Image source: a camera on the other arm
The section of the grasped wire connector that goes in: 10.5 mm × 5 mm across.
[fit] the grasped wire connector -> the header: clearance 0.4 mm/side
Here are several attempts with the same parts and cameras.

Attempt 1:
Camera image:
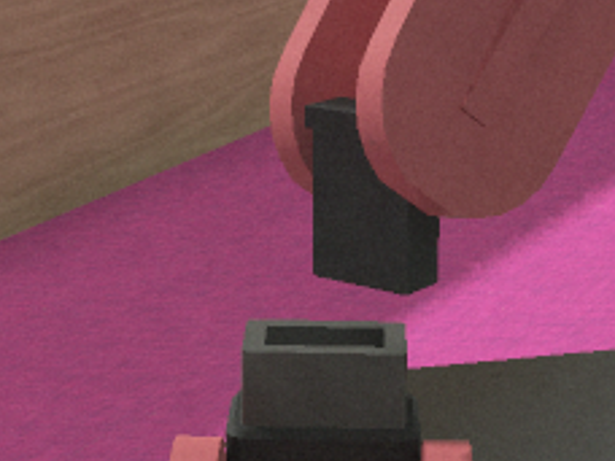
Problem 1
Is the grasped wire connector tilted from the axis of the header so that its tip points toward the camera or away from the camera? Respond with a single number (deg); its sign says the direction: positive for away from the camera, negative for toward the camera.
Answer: 0
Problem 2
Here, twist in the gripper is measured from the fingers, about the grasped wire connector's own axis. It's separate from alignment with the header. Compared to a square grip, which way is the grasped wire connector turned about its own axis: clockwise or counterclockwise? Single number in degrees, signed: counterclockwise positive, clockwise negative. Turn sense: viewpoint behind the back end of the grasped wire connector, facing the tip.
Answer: 23
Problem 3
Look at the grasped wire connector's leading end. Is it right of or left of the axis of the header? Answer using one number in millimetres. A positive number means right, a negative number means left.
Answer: 5
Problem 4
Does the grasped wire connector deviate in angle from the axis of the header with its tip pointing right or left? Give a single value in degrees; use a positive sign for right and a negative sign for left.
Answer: 1
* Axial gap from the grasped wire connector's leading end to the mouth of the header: 6 mm

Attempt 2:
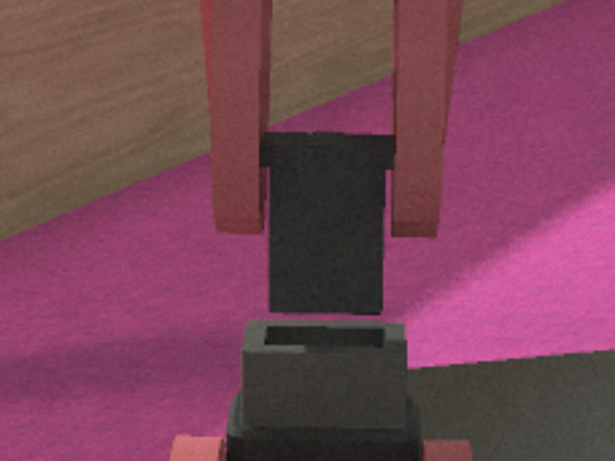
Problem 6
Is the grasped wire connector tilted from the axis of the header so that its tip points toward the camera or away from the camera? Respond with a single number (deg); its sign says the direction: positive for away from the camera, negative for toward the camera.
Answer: 0
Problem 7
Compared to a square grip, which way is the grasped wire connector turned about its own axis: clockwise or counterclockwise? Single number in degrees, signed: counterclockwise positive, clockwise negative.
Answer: 0
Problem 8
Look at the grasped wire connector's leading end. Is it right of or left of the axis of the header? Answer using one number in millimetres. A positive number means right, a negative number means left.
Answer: 0
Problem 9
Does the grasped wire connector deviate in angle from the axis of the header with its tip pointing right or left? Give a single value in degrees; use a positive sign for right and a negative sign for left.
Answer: 0
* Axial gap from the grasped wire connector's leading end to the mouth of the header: 3 mm

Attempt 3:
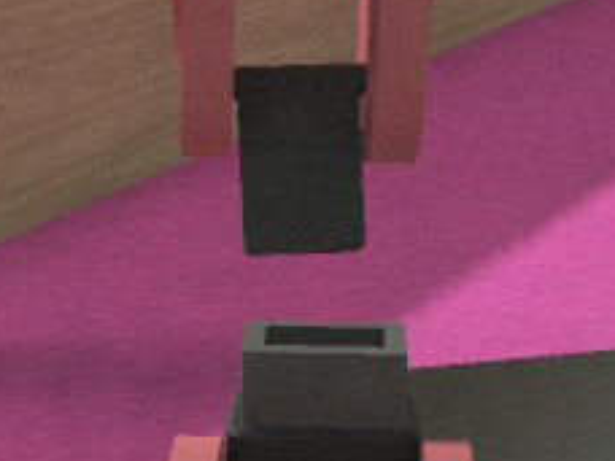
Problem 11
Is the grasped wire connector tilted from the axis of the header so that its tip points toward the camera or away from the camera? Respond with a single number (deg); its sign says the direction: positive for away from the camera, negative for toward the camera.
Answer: -20
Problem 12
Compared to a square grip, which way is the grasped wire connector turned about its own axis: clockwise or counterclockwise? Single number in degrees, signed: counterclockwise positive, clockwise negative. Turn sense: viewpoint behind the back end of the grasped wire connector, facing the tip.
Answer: -1
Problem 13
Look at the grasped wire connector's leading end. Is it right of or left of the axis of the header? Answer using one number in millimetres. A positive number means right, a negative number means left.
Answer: -2
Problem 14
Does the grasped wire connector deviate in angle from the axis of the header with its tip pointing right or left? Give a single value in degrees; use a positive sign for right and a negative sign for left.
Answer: 3
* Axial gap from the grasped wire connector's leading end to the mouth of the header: 11 mm

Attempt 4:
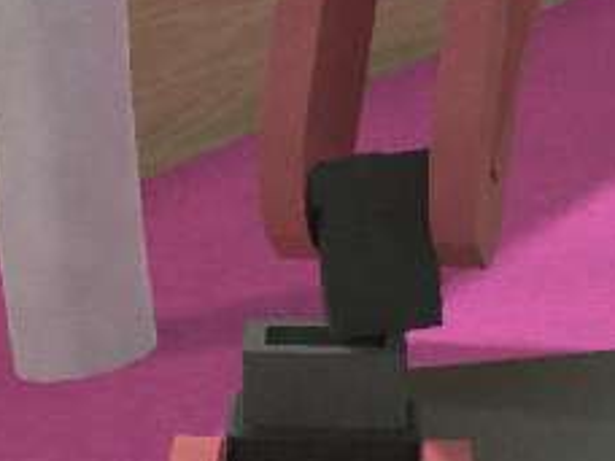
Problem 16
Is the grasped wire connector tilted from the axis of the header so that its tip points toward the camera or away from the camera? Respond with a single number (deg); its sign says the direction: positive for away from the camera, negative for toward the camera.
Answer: 8
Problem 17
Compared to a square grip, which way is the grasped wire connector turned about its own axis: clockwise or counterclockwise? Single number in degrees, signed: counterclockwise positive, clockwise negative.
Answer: 22
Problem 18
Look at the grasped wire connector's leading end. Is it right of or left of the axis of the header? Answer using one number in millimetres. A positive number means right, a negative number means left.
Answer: 5
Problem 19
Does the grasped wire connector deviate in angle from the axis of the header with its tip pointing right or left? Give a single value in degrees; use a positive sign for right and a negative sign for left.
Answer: 5
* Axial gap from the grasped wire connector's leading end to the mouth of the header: 1 mm

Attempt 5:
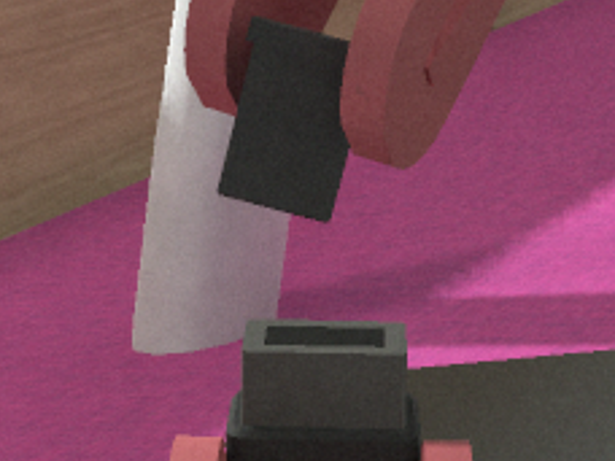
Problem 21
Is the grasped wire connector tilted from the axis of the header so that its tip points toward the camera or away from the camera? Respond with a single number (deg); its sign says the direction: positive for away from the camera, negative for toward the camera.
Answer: -6
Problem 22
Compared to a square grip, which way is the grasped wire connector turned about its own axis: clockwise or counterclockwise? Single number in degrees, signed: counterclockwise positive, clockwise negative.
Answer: 23
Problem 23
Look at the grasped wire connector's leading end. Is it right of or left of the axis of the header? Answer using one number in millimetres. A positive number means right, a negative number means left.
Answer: -5
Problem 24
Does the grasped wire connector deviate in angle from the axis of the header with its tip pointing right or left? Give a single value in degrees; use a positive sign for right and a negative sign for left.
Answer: -14
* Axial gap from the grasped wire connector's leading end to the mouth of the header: 13 mm
